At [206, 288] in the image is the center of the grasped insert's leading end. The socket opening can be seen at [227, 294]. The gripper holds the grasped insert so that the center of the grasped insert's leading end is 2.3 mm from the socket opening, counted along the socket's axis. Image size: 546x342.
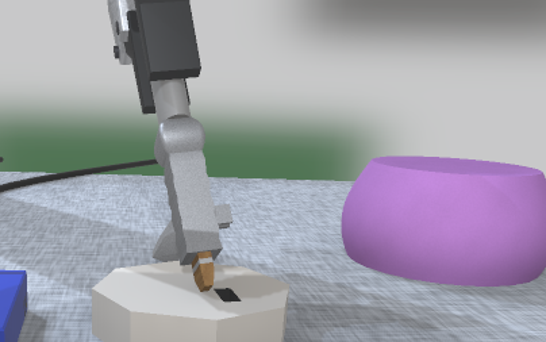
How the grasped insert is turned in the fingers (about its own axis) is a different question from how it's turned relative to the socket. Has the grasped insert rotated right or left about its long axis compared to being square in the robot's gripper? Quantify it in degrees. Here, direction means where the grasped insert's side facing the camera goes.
0°

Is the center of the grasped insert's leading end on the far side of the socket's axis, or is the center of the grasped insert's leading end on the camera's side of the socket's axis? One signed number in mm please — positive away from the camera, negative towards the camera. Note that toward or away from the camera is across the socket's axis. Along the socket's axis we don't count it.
-2.1

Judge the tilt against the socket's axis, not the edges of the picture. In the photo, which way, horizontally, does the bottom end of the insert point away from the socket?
Right

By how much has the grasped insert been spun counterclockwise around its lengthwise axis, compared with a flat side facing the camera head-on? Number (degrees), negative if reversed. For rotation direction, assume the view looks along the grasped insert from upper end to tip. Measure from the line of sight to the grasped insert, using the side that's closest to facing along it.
13

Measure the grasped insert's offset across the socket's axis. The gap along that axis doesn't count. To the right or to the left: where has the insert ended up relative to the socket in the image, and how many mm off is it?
To the left, 6.3 mm

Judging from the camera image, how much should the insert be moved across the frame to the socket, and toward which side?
6.3 mm toward the right

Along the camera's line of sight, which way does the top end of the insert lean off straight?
Away from the camera

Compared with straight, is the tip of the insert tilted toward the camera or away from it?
The tip is tilted 28° toward the camera.

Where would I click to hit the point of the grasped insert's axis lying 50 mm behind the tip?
[177, 137]

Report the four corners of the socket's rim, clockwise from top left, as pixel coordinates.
[212, 288], [230, 288], [242, 301], [223, 301]

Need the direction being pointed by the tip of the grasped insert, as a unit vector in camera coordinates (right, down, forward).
[0.18, 0.97, -0.17]

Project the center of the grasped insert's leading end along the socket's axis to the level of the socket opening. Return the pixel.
[206, 295]
